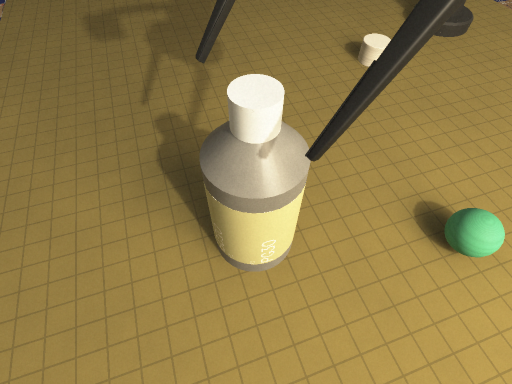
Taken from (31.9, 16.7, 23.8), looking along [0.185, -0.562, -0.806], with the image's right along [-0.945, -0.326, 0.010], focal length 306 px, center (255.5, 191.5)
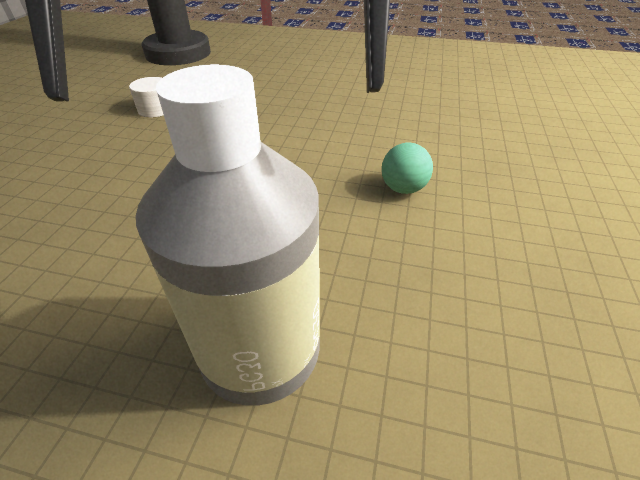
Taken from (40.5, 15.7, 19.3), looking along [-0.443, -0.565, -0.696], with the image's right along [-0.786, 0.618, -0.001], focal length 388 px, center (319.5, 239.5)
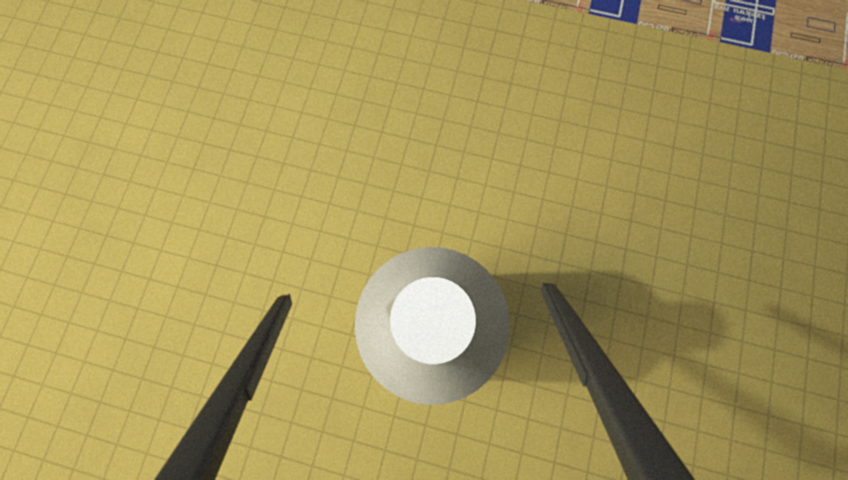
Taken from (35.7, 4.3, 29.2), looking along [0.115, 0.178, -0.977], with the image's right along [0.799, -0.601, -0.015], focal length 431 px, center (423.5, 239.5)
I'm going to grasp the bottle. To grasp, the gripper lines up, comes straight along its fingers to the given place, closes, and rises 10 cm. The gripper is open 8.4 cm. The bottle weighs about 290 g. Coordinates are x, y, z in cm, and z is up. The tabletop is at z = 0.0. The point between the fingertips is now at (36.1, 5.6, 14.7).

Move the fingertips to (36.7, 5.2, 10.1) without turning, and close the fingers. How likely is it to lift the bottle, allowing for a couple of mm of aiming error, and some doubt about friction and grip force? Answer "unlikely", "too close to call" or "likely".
likely

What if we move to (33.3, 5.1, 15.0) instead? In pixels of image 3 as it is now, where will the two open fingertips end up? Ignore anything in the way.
(222, 365) and (485, 353)

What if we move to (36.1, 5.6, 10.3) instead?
(323, 306) and (516, 298)
